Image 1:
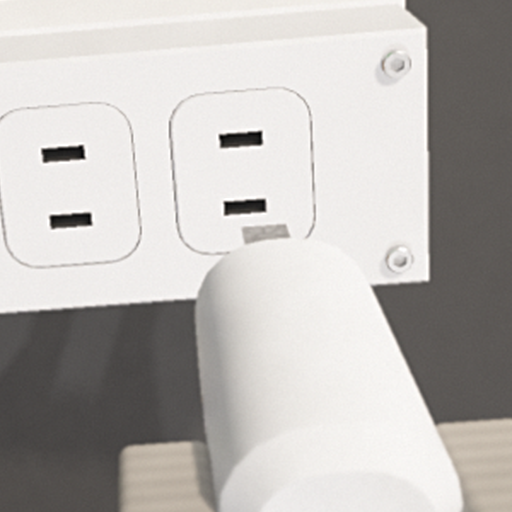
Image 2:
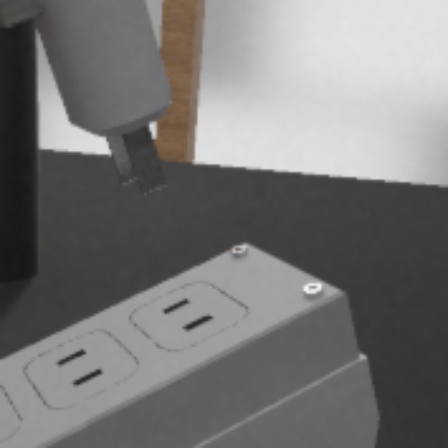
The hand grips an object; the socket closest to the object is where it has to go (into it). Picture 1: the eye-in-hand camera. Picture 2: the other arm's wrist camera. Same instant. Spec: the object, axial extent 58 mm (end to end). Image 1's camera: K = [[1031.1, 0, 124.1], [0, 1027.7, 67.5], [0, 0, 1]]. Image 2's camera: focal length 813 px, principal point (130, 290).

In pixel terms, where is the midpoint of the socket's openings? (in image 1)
(243, 173)
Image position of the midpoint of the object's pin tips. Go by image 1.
(265, 270)
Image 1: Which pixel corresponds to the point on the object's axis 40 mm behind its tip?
(313, 449)
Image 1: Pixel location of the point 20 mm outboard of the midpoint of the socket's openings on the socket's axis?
(256, 221)
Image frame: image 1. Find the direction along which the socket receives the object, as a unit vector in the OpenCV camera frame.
[0.01, -0.28, 0.96]
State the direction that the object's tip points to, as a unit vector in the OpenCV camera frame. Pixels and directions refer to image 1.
[0.01, -0.28, 0.96]
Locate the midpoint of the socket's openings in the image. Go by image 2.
(186, 314)
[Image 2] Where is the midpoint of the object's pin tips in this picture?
(143, 184)
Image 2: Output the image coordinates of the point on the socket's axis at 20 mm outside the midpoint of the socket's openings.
(165, 246)
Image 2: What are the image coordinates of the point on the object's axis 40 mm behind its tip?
(90, 17)
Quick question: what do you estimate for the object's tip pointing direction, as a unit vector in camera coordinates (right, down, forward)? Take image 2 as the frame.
[0.29, 0.86, 0.42]
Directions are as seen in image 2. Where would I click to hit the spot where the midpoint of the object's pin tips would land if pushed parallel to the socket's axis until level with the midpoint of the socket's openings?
(184, 315)
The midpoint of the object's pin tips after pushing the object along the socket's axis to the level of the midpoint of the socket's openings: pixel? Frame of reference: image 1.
(239, 172)
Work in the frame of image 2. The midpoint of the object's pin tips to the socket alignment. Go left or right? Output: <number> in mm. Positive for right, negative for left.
1
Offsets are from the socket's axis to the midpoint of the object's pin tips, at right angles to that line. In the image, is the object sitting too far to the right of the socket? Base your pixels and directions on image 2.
No
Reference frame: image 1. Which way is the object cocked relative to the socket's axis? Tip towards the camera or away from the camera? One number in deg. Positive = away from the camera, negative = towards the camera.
0
